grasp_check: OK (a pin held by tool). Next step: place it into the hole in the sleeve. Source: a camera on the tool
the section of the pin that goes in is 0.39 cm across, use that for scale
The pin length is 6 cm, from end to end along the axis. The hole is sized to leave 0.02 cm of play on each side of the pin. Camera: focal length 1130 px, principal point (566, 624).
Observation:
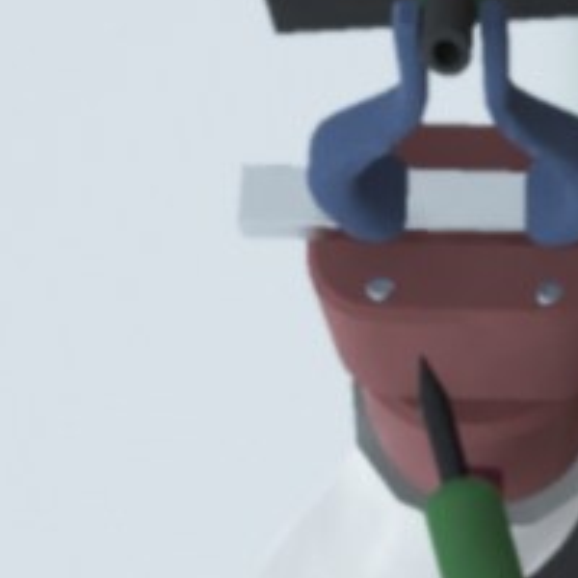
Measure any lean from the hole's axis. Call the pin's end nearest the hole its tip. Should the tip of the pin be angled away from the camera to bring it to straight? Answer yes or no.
yes

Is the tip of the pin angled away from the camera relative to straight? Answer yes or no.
no

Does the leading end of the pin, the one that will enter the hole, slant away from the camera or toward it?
toward

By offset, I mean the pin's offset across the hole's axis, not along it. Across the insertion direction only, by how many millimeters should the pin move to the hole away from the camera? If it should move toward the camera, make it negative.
-3 mm

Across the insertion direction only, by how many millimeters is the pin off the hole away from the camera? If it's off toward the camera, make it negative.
+3 mm

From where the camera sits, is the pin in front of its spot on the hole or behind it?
behind

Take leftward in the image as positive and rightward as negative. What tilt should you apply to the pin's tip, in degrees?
-19.7°

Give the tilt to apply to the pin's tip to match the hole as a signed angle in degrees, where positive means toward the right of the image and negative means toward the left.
+19.7°

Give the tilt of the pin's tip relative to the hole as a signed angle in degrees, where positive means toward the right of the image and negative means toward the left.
-19.7°
